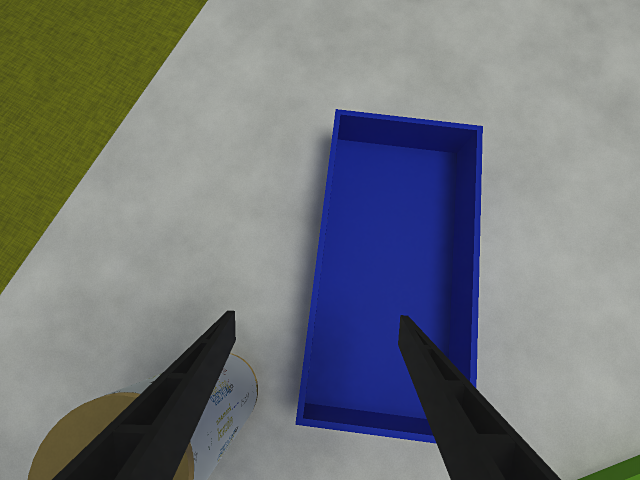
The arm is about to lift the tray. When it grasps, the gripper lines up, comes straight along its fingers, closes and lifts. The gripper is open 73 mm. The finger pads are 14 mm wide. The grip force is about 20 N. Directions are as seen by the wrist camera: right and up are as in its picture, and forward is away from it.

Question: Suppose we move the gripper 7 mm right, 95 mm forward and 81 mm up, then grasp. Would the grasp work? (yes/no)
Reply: yes

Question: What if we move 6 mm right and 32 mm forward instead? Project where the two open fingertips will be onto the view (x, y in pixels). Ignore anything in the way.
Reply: (261, 310) and (396, 314)

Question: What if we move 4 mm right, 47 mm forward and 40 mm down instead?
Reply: (262, 374) and (387, 377)
